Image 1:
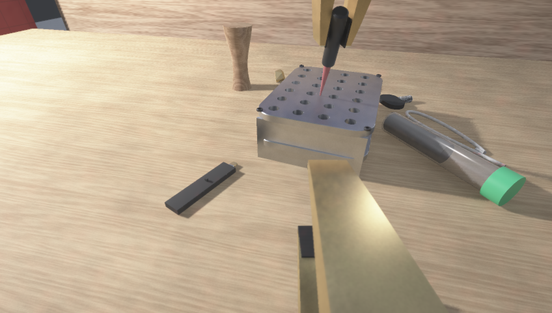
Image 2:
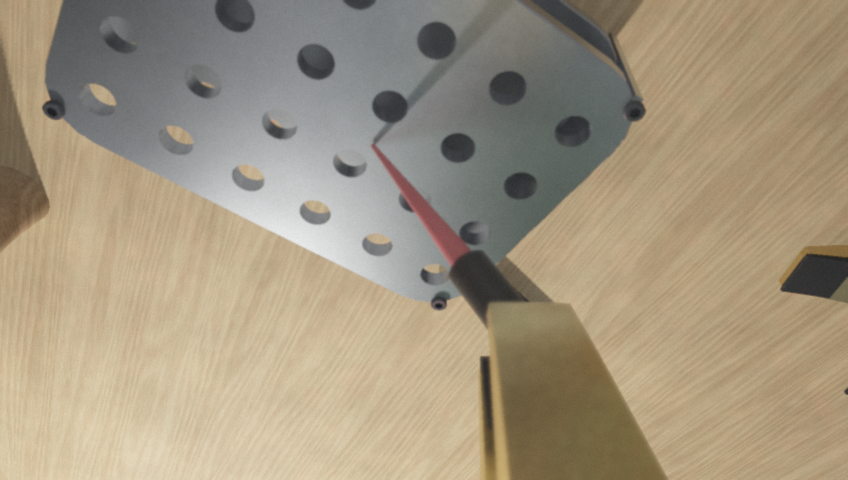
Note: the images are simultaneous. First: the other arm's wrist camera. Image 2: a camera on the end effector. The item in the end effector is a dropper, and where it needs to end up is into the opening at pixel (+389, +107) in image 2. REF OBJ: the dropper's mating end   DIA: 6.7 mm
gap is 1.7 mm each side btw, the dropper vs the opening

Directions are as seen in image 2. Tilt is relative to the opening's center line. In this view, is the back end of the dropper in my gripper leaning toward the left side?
No
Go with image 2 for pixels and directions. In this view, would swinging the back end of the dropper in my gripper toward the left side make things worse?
No
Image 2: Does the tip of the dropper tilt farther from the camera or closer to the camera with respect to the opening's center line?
Closer
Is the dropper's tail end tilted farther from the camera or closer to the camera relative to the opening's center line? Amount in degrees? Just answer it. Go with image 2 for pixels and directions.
2° farther
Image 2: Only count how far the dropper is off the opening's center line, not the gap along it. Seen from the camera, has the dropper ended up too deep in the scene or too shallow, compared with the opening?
Too deep
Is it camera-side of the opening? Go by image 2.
No.
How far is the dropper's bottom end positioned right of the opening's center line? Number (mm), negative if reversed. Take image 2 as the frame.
-2
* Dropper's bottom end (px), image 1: (320, 95)
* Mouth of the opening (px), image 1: (333, 96)
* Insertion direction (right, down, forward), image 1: [-0.01, 0.81, 0.58]
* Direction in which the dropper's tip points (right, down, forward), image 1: [0.02, 0.33, 0.94]
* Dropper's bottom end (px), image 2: (372, 145)
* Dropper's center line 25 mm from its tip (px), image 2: (416, 200)
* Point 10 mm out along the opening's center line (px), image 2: (386, 125)
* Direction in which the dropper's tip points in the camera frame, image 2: [-0.51, -0.67, 0.54]
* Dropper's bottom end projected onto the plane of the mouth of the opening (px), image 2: (372, 144)
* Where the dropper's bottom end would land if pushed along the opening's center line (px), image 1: (320, 95)
